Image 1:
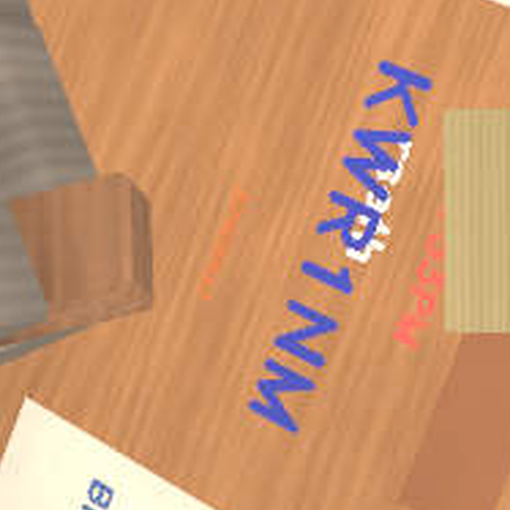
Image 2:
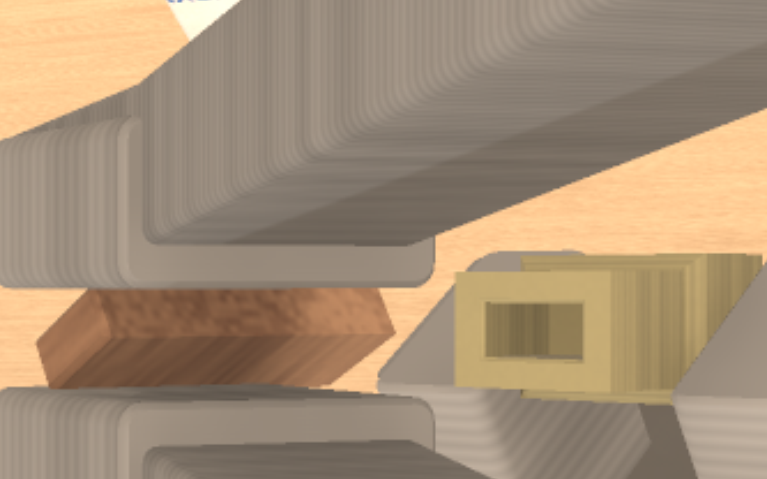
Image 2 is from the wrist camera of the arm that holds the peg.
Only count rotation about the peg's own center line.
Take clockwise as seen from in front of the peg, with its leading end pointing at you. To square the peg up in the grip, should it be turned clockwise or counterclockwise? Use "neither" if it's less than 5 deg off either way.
Counterclockwise
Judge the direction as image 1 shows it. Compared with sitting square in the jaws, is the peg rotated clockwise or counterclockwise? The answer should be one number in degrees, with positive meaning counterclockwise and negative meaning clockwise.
-29
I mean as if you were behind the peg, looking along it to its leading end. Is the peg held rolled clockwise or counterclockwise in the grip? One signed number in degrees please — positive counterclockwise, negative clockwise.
29
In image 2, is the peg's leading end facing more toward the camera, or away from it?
Away
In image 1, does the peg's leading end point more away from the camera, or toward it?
Toward
